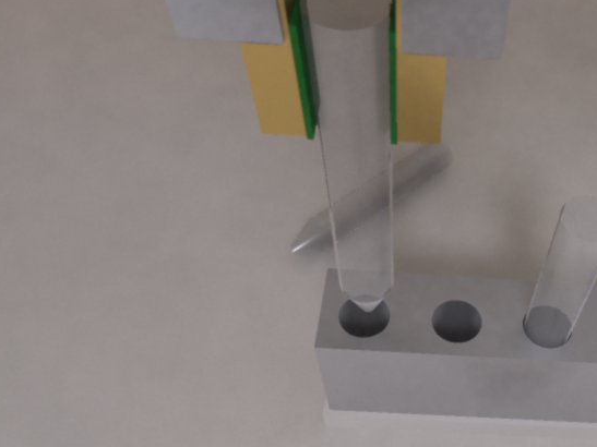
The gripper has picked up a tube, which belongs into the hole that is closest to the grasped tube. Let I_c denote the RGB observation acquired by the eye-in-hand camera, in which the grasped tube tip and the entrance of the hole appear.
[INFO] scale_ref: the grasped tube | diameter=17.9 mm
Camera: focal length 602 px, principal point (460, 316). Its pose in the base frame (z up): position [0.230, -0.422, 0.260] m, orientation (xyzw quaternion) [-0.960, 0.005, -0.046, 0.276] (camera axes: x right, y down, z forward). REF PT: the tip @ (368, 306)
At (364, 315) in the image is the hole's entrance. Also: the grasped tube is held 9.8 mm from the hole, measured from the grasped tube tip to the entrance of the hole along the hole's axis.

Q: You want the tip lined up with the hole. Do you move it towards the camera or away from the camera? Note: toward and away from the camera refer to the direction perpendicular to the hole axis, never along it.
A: away
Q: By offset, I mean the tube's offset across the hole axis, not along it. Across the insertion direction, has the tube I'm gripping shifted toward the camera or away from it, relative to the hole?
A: It has shifted toward the camera.
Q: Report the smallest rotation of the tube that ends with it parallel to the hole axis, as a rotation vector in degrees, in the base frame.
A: [0, 0, 0]
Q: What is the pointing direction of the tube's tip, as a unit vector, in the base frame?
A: [0.00, 0.00, -1.00]
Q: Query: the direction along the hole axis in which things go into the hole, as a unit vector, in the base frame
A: [0.00, 0.00, -1.00]
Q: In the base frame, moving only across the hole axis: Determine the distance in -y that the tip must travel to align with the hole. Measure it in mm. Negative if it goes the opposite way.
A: -2.3
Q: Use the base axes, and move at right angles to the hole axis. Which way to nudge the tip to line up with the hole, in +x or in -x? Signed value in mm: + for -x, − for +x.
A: 2.0
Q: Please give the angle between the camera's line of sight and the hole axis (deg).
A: 32.3
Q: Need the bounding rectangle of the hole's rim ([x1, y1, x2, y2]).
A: [338, 294, 390, 337]
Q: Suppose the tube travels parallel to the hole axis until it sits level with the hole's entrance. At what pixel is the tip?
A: (369, 321)
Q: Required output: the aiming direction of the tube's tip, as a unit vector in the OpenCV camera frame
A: [-0.09, 0.53, 0.84]
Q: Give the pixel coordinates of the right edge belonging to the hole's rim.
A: (389, 313)
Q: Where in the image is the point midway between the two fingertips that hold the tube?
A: (354, 123)
